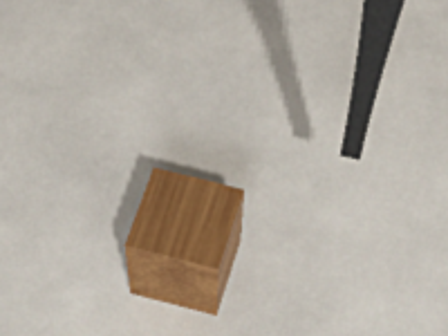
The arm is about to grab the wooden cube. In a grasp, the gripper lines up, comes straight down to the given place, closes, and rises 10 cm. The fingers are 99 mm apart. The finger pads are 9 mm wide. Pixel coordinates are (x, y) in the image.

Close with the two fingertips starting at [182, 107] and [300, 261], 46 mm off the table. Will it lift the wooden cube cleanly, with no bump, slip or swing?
No
